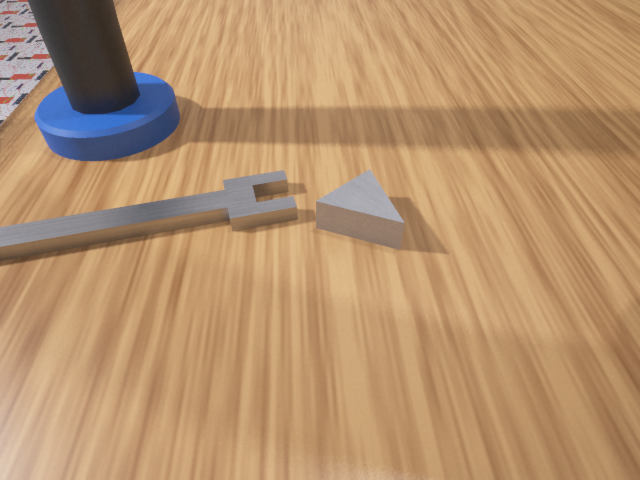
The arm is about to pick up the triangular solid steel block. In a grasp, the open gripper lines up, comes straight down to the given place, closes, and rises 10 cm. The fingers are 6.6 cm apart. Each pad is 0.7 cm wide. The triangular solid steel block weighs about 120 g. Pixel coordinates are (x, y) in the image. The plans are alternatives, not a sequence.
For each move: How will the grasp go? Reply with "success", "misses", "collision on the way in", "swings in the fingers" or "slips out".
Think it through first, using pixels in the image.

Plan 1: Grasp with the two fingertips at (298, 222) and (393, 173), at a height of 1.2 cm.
Way in: clear.
The fingers overlap it by 0.7 cm from their tips.
Width at the pads: 3.9 cm
Once gripped, the pads press on it head-on.
Weight: about 120 g
Center of mass: (361, 210), 1.2 cm horizontally from the middle of where it's gripped
The pads can hold that.
Answer: success

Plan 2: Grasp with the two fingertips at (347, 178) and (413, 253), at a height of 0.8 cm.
Way in: clear.
The fingers overlap it by 1.1 cm from their tips.
Width at the pads: 4.3 cm
Once gripped, the pads press on it about 10° from head-on.
Weight: about 120 g
Center of mass: (361, 210), 1.0 cm horizontally from the middle of where it's gripped
The pads can hold that.
Answer: success

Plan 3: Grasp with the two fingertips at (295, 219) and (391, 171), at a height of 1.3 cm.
Way in: clear.
The fingers overlap it by 0.6 cm from their tips.
Width at the pads: 3.9 cm
Once gripped, the pads press on it head-on.
Weight: about 120 g
Center of mass: (361, 210), 1.2 cm horizontally from the middle of where it's gripped
The pads can hold that.
Answer: success
